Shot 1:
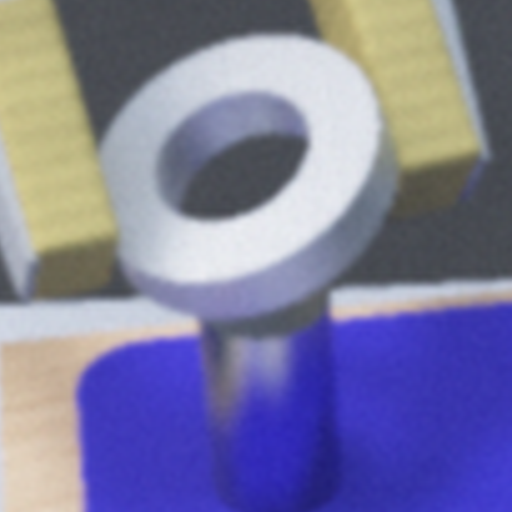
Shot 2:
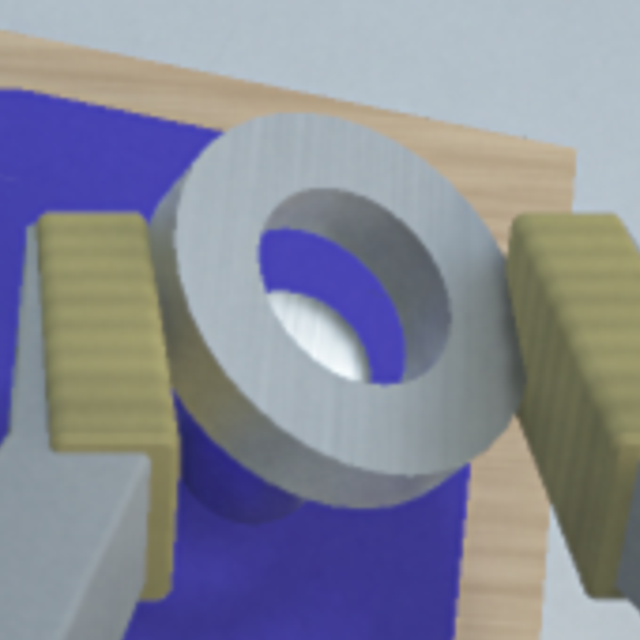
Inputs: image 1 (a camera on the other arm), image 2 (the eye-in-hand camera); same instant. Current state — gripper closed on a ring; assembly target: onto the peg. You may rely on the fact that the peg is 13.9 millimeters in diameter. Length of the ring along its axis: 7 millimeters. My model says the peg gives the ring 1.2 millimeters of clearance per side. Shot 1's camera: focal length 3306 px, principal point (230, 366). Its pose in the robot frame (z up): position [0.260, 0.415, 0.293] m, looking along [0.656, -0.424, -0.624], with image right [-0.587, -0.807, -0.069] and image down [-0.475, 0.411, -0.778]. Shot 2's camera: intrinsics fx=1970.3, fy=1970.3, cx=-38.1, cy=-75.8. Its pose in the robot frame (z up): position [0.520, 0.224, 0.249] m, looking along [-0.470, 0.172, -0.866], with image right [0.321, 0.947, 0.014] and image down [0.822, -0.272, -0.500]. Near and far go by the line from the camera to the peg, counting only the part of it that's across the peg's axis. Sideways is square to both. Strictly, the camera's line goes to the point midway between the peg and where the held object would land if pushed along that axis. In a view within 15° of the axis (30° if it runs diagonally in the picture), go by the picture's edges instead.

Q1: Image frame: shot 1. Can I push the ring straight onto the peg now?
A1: Not yet. Swing the ring's tail end 17 degrees right and 14 degrees away from the camera, pivoting on its lower end. Then push it straight on.
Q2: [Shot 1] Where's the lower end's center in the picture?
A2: (255, 196)
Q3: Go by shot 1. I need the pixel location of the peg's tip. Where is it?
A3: (263, 297)
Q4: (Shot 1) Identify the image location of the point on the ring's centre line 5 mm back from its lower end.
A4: (238, 166)
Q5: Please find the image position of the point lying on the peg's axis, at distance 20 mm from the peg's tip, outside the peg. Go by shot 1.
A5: (250, 136)
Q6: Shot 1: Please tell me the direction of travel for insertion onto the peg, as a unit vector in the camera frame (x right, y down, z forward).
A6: [0.07, 0.78, 0.62]
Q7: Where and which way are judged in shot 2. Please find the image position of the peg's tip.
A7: (288, 371)
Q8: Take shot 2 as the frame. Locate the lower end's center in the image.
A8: (312, 322)
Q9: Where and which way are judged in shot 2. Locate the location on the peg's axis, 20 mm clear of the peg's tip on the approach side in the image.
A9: (330, 290)
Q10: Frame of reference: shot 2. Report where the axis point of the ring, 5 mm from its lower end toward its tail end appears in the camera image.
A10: (344, 293)
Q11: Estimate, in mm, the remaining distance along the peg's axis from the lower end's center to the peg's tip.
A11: 12.6 mm
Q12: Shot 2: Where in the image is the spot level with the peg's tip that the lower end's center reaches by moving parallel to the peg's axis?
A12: (287, 371)
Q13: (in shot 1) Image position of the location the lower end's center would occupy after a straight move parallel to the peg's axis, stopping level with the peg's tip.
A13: (263, 297)
